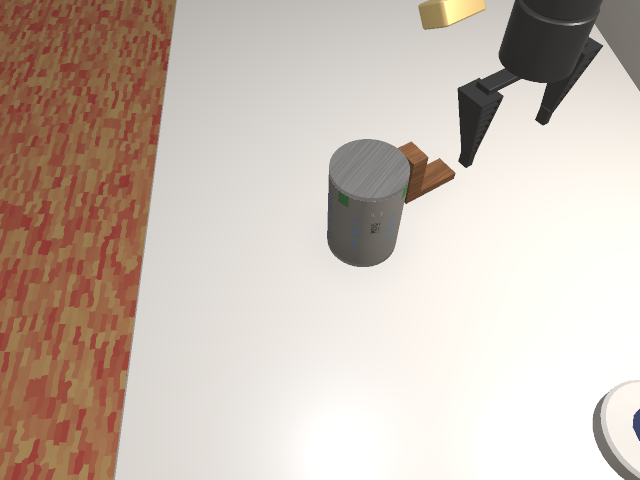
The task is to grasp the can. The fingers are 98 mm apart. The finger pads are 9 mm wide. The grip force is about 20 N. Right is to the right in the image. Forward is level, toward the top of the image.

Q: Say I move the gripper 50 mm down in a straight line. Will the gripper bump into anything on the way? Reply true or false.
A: false
